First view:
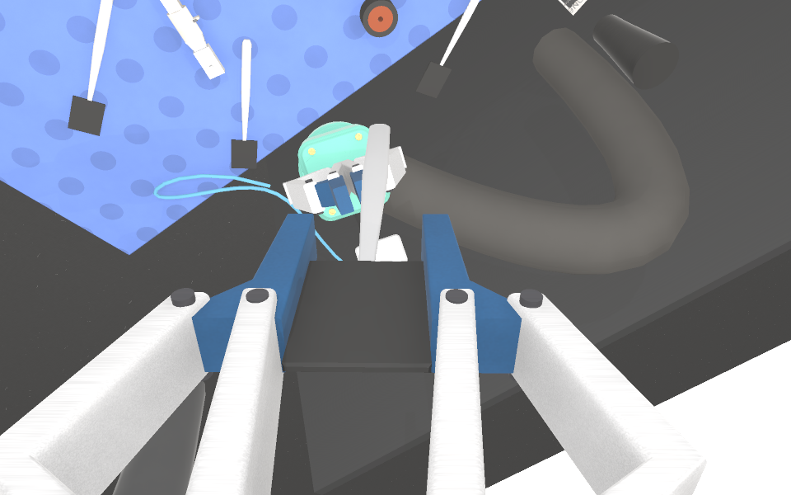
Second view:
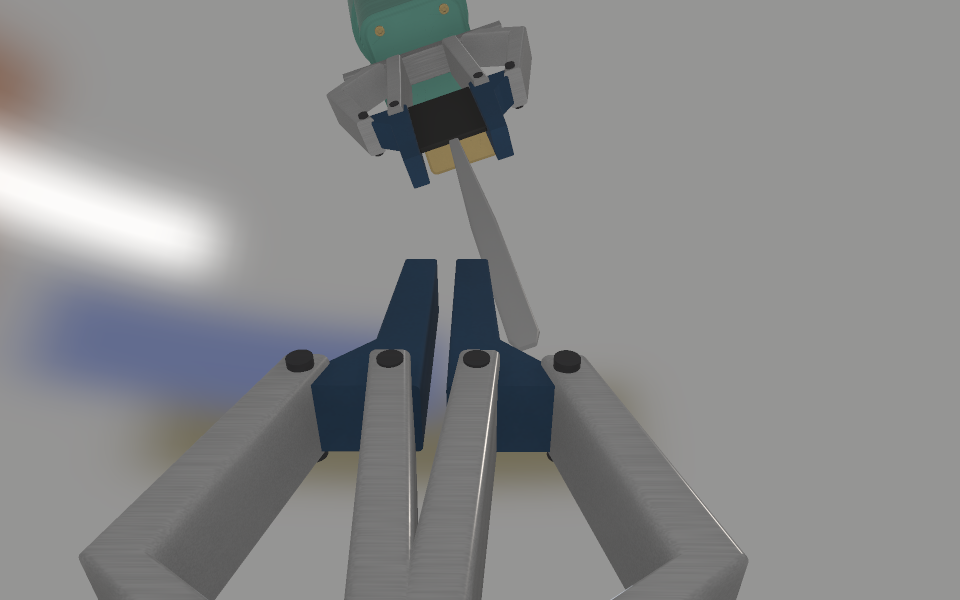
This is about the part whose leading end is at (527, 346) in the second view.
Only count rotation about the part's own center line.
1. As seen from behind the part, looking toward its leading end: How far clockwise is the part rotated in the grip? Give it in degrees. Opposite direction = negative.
0.2
